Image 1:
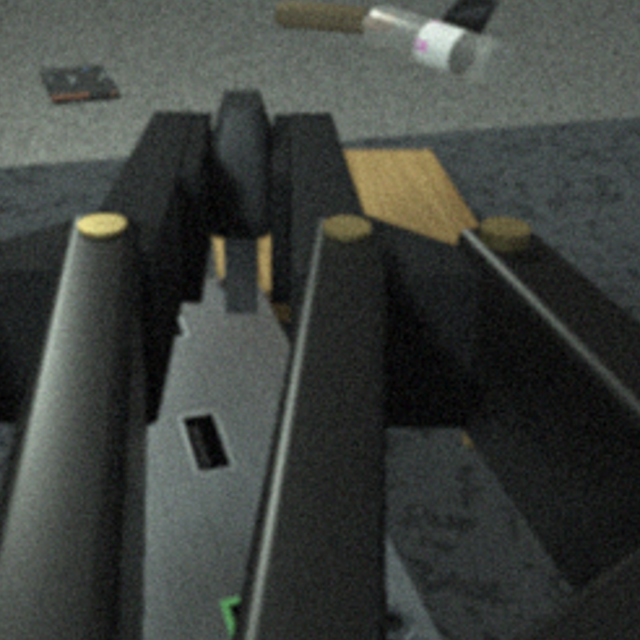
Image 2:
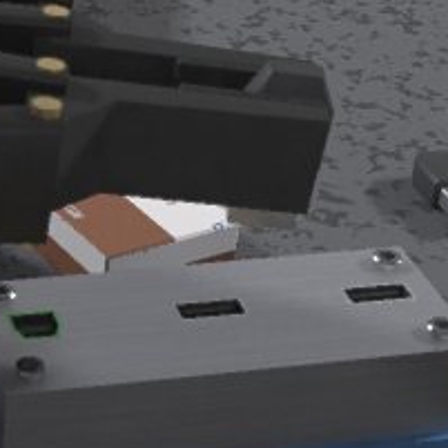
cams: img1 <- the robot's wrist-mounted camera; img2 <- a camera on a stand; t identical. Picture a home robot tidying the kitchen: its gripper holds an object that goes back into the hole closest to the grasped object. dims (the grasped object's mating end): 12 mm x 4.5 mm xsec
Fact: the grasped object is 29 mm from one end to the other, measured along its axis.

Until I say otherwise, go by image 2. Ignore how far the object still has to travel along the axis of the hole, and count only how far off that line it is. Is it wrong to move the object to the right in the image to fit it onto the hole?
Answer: Yes
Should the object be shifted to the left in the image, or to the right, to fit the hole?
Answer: It should be shifted to the left.
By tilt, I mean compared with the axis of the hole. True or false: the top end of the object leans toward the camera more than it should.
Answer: False
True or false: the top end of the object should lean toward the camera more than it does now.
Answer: True
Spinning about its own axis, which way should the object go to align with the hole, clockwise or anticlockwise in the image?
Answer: It should go anticlockwise.
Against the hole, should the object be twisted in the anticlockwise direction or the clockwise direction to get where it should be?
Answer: anticlockwise
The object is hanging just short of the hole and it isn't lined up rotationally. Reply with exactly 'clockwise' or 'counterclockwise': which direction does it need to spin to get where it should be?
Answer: counterclockwise
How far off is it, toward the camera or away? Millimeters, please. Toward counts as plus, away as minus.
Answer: +3.9 mm
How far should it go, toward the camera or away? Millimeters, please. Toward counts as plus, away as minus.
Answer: -3.9 mm
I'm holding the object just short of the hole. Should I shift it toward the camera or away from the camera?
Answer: I should shift it away from the camera.
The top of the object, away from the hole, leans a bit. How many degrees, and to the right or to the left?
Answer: 4° to the right
